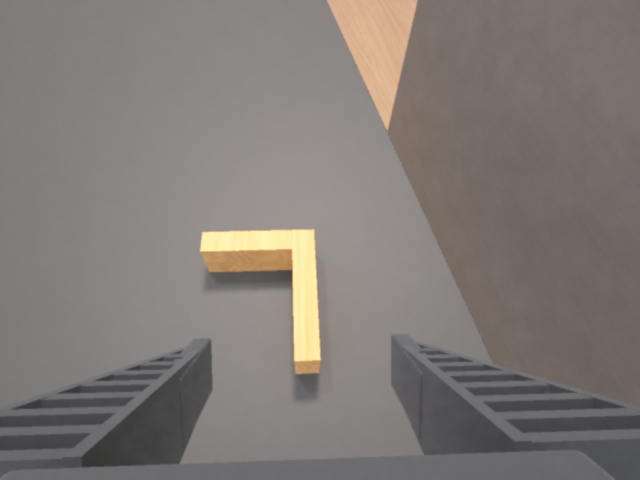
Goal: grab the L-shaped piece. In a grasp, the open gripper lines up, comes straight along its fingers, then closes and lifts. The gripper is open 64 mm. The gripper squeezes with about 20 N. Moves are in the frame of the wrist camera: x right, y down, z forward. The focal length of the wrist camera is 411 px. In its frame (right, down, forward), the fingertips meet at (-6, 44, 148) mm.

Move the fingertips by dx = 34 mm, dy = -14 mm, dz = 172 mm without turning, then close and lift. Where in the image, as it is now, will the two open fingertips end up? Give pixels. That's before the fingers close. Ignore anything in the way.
(314, 279) and (396, 278)

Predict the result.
A finger hits the L-shaped piece on the way in.

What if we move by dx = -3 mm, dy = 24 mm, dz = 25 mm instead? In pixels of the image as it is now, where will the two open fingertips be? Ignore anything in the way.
(220, 404) and (373, 400)

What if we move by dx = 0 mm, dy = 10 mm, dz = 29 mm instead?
(230, 366) and (379, 362)

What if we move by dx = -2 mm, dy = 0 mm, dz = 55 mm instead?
(236, 330) and (366, 327)
